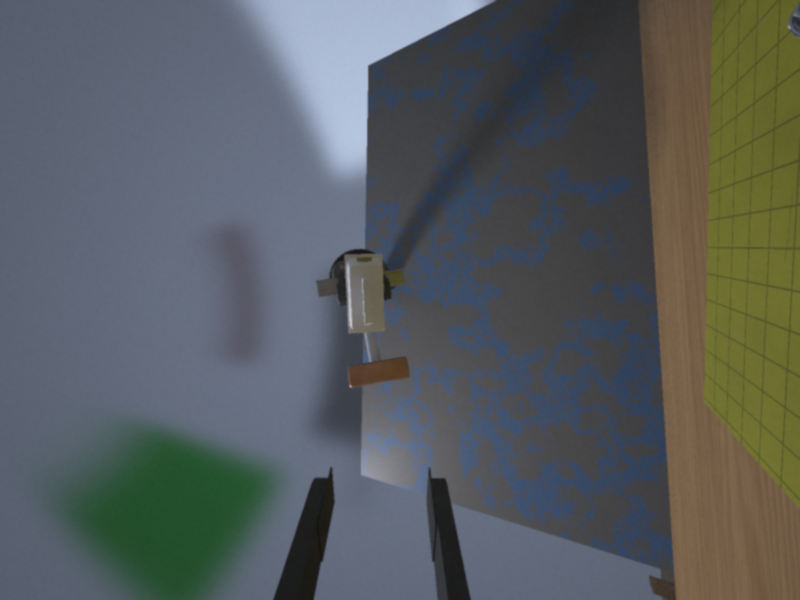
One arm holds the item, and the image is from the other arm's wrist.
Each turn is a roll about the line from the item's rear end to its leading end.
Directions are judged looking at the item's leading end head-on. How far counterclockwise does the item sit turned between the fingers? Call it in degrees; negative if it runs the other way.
-6
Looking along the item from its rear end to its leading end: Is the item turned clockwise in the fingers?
No
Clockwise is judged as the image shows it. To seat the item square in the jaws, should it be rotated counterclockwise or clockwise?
Counterclockwise
